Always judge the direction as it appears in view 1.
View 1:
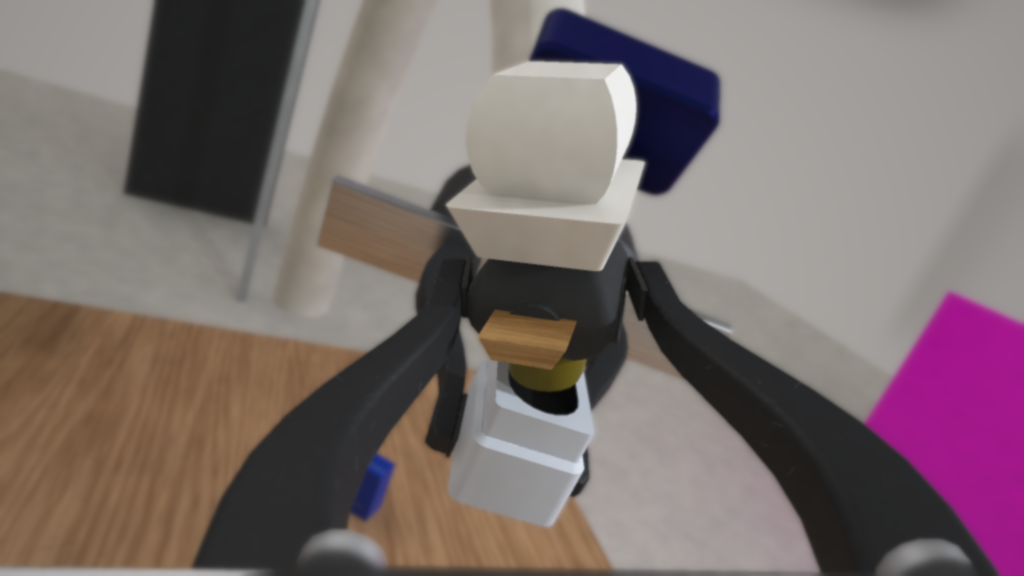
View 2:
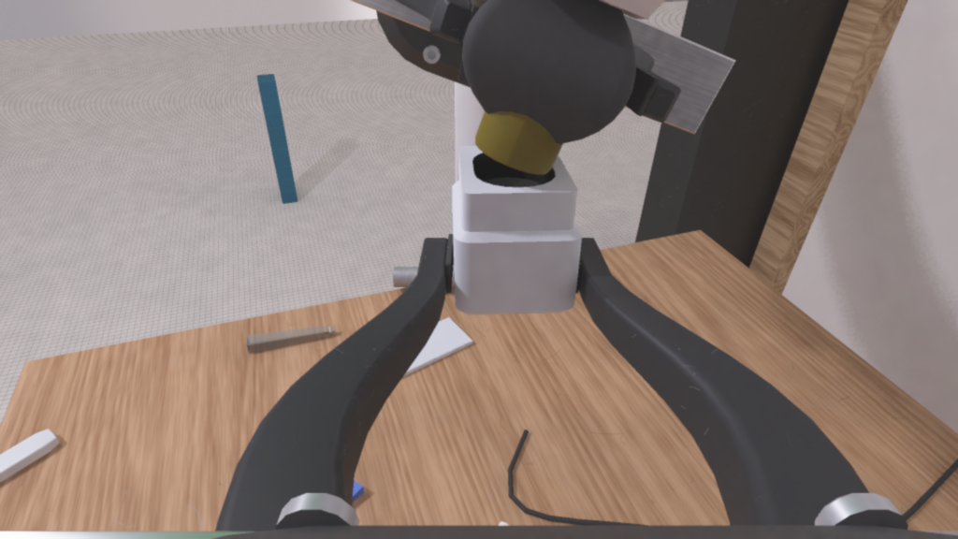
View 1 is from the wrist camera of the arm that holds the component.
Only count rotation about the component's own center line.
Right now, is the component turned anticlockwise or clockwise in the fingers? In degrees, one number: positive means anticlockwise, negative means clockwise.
-15
